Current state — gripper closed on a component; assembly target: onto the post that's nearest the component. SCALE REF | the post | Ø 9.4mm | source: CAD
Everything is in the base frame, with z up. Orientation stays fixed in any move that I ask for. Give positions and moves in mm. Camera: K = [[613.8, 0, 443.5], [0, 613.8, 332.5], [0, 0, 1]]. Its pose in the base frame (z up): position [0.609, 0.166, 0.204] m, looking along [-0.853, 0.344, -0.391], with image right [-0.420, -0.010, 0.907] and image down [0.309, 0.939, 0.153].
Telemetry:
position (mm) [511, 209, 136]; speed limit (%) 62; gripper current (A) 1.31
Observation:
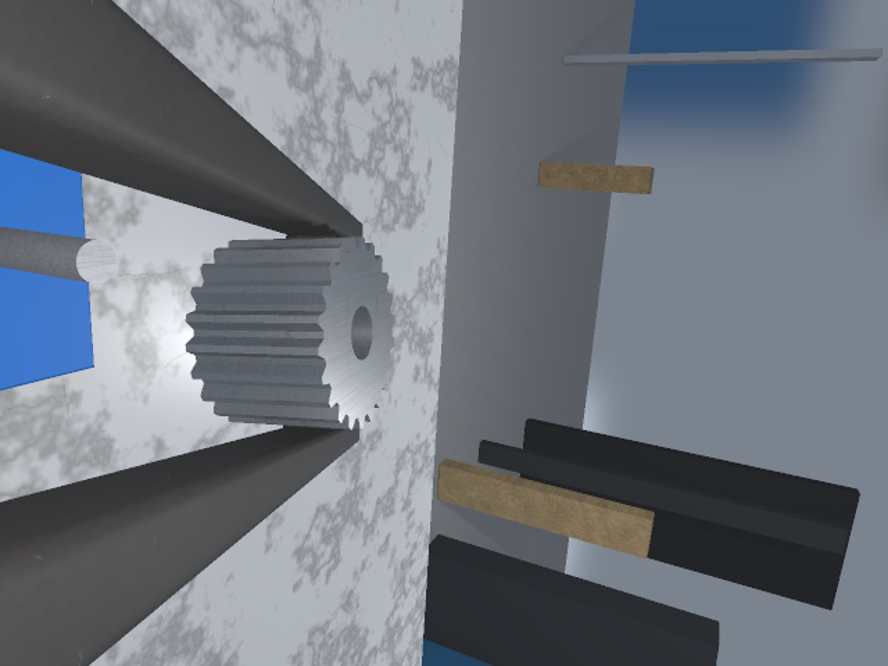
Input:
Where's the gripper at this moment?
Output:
[511, 209, 136]

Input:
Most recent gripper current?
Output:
1.31 A

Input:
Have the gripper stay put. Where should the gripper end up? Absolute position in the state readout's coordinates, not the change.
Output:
[511, 209, 136]

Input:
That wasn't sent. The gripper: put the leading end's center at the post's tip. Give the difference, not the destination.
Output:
[-3, -8, -42]
